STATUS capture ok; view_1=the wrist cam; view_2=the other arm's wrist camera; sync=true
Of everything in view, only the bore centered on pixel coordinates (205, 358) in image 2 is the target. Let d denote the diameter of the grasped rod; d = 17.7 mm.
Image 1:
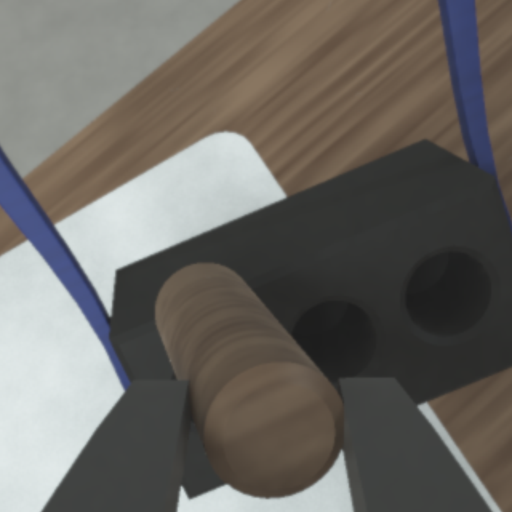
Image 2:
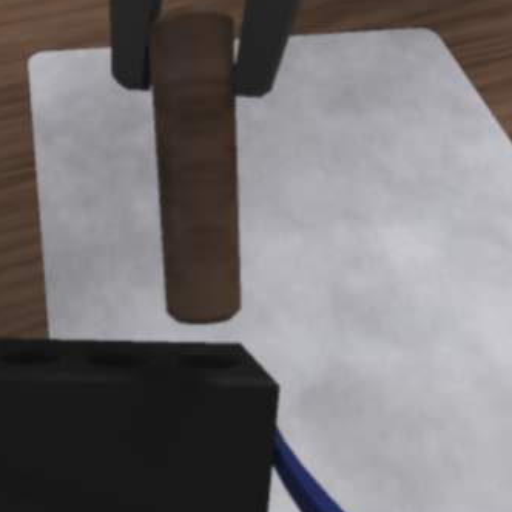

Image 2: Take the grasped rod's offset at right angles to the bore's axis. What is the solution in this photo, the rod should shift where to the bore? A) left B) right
B
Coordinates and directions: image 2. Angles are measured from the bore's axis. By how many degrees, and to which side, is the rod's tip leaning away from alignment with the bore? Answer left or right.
6 degrees, right
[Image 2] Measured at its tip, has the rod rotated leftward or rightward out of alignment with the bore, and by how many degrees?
Rightward, 6°
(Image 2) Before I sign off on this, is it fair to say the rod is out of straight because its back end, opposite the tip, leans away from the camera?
No
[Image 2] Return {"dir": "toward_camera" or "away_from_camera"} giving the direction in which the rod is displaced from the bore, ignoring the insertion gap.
{"dir": "toward_camera"}
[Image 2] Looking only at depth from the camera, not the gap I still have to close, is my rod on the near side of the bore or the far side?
It's on the near side.
